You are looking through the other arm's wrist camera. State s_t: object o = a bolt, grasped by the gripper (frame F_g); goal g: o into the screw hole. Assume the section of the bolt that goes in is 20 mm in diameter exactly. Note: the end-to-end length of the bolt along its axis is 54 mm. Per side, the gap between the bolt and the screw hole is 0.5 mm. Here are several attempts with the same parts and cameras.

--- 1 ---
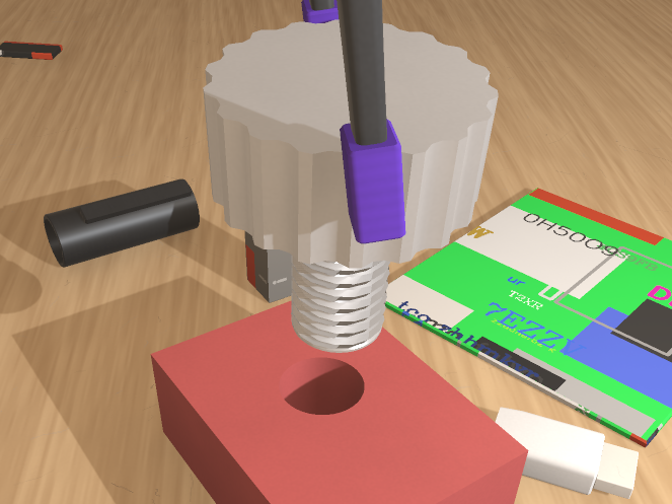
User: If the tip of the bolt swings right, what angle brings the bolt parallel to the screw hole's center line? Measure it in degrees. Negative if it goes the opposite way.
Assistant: 0.8
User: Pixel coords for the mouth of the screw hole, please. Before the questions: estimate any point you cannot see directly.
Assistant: (321, 385)
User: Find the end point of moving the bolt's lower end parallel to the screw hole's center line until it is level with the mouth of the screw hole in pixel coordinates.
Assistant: (333, 415)
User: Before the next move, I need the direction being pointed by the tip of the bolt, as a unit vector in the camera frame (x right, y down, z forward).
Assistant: [-0.04, 0.70, 0.71]
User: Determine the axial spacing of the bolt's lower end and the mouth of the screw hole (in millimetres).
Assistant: 27.6

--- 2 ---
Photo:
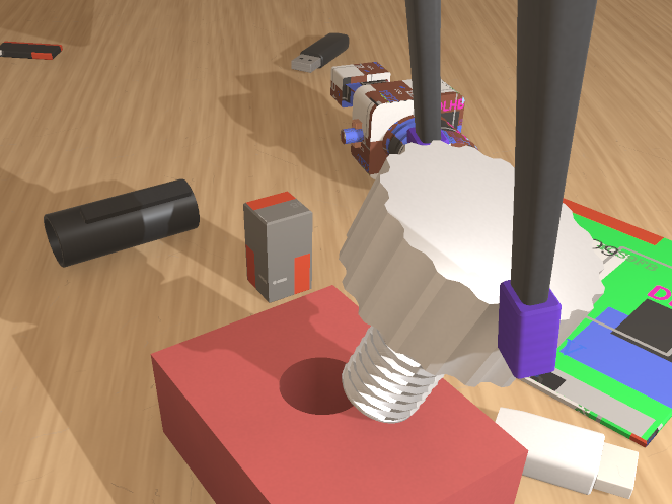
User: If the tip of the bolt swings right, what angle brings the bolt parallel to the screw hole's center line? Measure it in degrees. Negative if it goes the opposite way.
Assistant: 20.6
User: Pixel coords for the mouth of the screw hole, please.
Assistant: (321, 385)
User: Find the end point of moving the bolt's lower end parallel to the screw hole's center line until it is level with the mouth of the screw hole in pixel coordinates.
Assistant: (377, 403)
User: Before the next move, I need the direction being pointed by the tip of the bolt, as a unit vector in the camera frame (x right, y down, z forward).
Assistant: [-0.37, 0.61, 0.70]
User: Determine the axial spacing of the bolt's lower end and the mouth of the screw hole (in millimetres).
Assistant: 4.1

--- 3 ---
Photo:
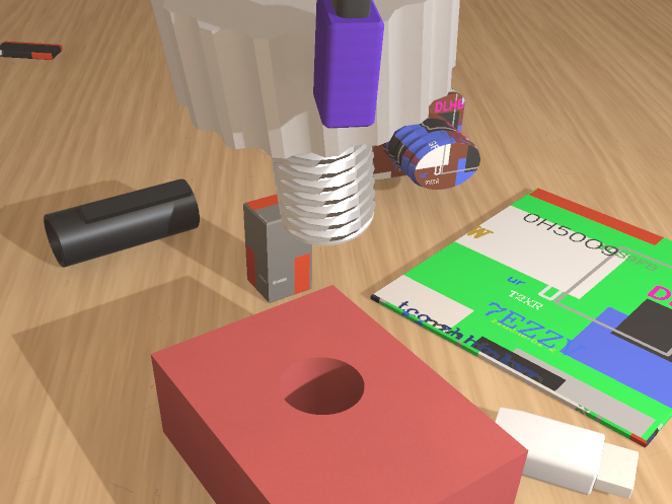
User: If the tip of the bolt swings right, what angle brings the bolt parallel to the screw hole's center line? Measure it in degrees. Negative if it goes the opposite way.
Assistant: -5.1
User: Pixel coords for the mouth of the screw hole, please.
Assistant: (321, 385)
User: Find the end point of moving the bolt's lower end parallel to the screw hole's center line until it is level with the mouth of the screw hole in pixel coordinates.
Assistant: (323, 385)
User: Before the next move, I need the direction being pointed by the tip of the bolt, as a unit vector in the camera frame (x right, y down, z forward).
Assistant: [0.06, 0.59, 0.81]
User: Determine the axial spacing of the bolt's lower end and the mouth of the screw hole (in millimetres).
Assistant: 47.6

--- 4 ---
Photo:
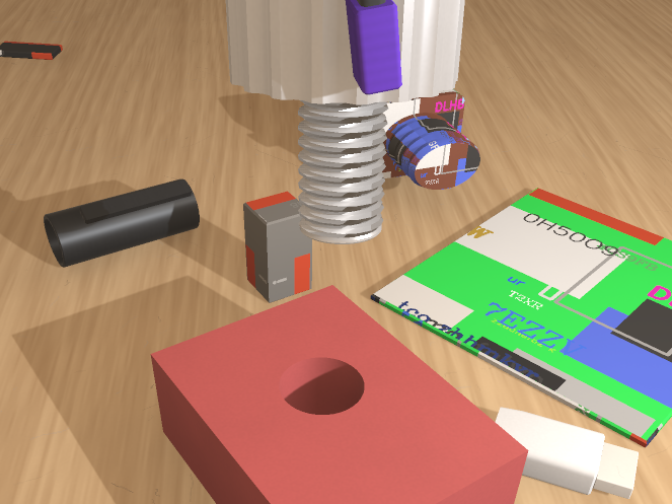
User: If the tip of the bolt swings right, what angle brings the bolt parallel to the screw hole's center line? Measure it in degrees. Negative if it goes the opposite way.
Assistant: -0.9
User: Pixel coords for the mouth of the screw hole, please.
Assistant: (321, 385)
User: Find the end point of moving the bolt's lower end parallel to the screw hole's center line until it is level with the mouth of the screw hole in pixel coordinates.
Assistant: (336, 341)
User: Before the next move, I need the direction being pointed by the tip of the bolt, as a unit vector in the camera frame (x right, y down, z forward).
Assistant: [-0.01, 0.85, 0.52]
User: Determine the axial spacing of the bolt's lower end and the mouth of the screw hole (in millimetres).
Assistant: 33.9

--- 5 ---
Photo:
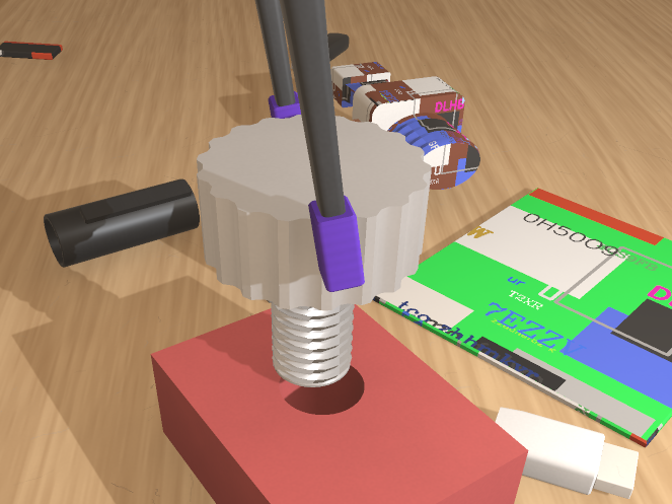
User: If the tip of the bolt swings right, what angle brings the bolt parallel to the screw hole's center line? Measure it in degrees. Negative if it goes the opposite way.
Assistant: 0.0
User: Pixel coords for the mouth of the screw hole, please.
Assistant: (321, 385)
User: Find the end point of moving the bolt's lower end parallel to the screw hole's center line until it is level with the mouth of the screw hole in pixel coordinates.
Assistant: (311, 369)
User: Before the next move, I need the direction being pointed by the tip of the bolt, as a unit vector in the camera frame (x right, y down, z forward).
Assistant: [-0.03, 0.76, 0.65]
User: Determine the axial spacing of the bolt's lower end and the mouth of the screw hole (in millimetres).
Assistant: 2.2

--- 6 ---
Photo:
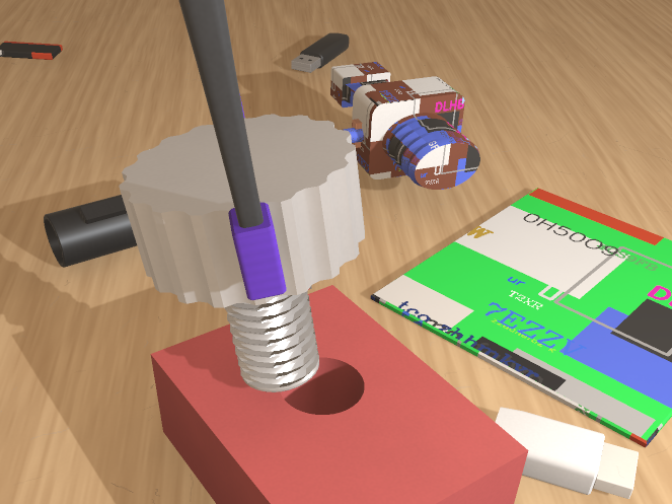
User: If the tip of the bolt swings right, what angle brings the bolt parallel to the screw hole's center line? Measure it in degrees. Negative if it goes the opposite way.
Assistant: -8.5
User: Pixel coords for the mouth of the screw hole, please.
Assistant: (321, 385)
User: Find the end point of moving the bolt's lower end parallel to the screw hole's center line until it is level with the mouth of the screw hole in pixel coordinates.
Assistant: (281, 380)
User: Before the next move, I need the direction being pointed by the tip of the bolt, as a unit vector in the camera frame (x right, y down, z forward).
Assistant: [0.12, 0.79, 0.61]
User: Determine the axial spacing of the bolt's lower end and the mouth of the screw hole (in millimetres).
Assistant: 3.9

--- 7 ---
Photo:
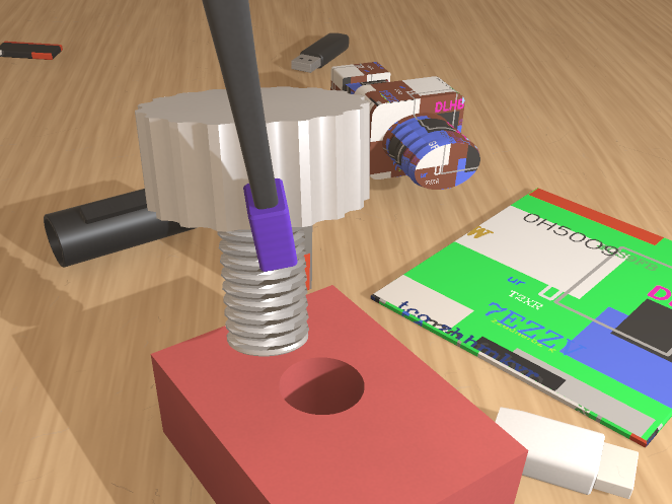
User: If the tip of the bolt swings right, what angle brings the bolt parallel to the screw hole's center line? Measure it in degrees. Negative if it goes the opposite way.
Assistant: -2.0
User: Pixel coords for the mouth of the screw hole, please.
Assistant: (321, 385)
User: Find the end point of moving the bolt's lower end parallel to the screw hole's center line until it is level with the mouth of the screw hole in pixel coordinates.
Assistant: (269, 377)
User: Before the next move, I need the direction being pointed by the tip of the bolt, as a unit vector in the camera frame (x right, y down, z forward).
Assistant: [0.02, 0.89, 0.46]
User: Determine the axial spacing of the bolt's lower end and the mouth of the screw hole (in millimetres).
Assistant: 12.0

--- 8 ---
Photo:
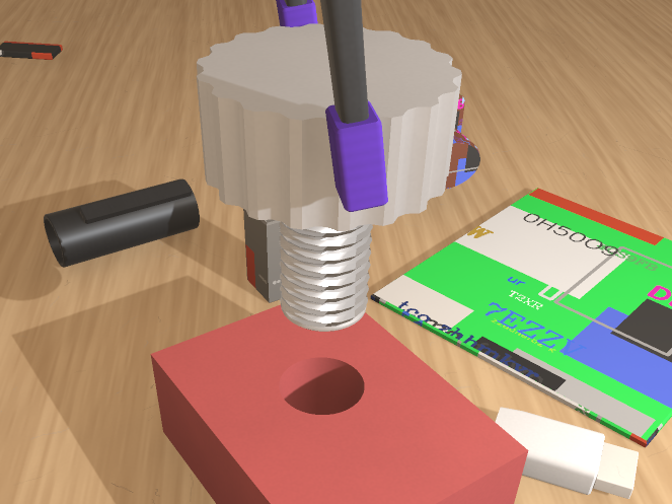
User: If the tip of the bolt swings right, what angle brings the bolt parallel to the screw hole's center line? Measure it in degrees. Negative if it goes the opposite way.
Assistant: 0.0
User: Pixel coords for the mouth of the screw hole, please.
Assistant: (321, 385)
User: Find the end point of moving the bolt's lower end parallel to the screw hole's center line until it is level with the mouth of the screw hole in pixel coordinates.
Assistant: (321, 385)
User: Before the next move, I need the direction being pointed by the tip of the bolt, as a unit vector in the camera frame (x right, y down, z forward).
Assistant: [-0.03, 0.76, 0.65]
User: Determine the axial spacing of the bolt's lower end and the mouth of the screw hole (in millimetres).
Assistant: 23.9
